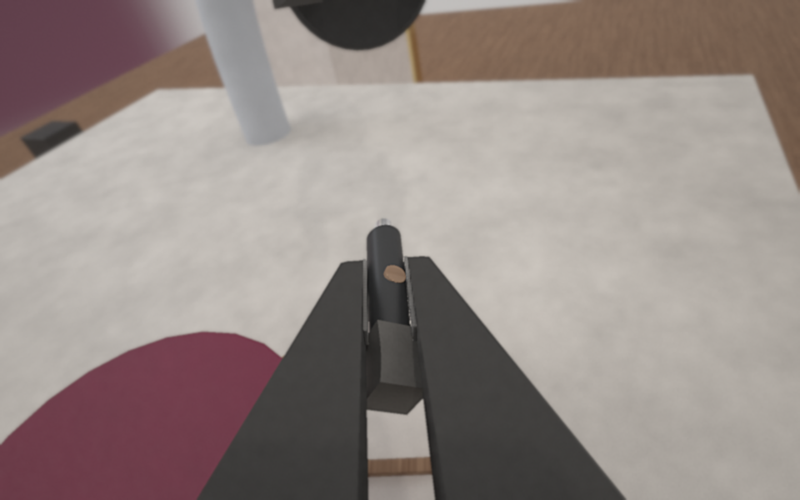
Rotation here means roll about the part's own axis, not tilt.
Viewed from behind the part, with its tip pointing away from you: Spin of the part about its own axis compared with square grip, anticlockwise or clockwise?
Clockwise
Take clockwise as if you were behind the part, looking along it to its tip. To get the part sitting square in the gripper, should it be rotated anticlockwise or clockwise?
Anticlockwise
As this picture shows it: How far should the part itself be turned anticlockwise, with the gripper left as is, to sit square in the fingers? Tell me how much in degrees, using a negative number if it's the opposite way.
25
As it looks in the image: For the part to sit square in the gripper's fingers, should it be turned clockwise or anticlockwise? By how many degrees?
25 deg anticlockwise
